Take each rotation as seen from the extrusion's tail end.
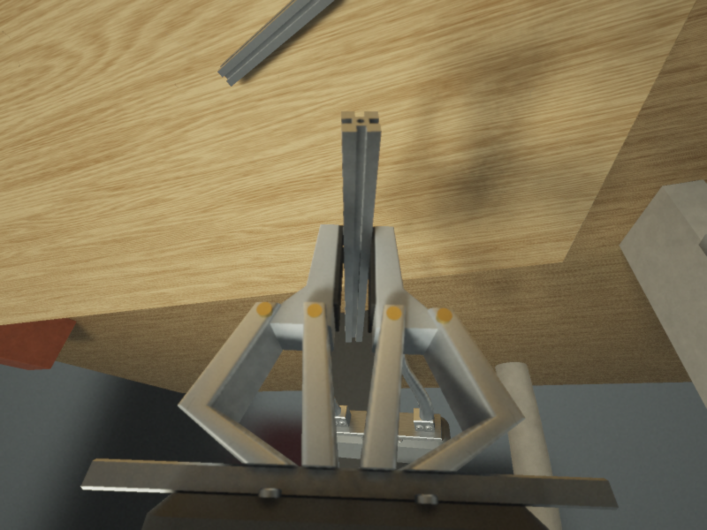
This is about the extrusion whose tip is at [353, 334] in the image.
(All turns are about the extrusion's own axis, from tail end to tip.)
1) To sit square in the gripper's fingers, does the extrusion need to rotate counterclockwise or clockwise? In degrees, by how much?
clockwise, 4°

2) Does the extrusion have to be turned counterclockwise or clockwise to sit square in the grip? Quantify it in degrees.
clockwise, 4°
